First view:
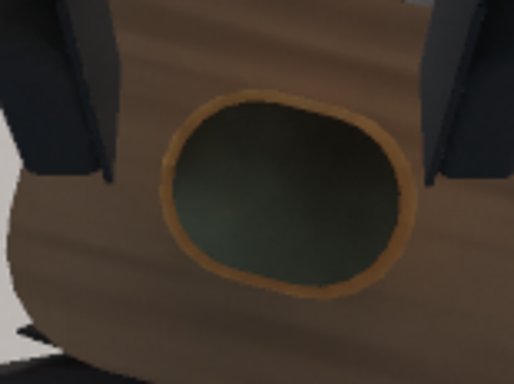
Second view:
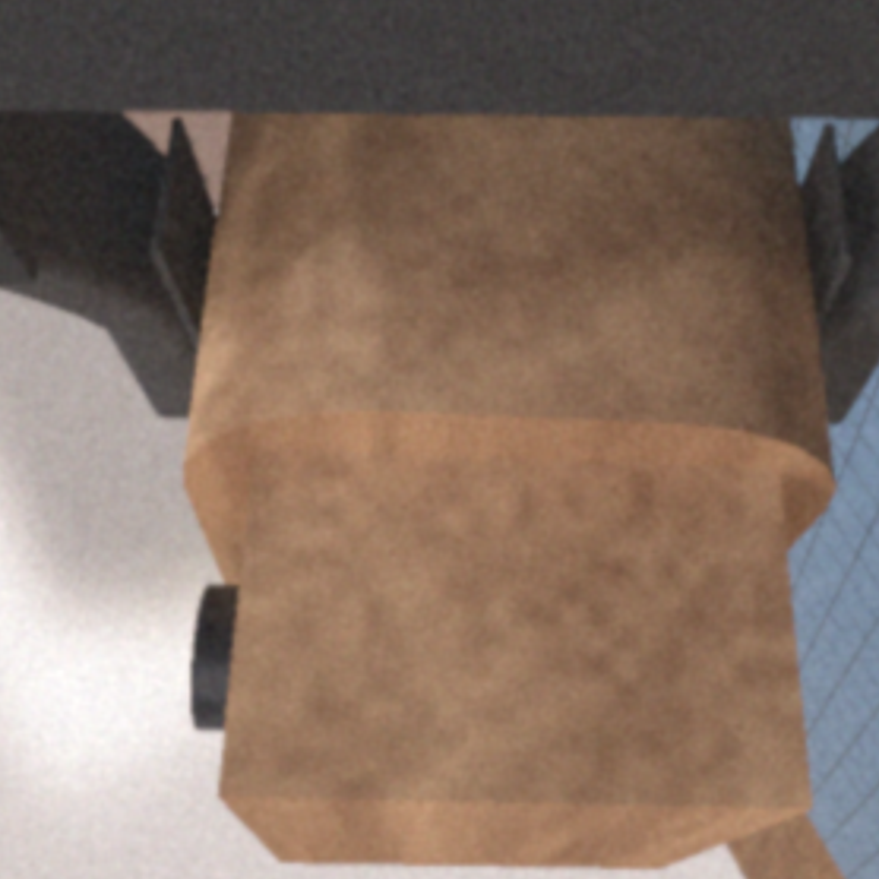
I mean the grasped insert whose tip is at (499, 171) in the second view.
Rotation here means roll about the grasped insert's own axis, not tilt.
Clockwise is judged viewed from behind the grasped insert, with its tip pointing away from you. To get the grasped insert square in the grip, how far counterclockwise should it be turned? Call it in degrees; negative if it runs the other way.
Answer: +4
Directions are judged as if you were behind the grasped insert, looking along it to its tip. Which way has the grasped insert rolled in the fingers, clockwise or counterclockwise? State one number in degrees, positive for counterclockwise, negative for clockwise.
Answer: -4
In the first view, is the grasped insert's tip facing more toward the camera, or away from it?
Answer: Toward
